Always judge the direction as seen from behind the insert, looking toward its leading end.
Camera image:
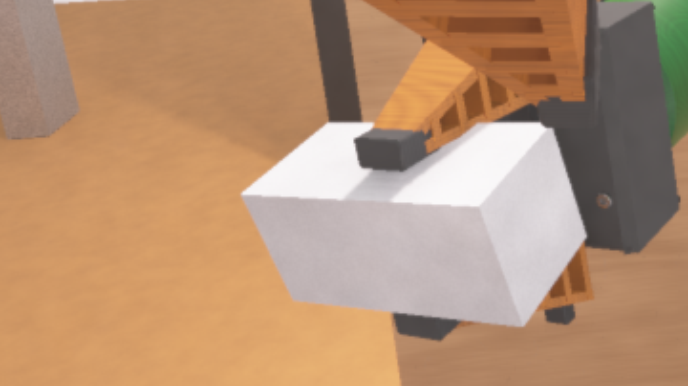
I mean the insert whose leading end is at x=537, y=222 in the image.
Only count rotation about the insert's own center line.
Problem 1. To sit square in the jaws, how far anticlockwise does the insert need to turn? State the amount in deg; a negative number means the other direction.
+11
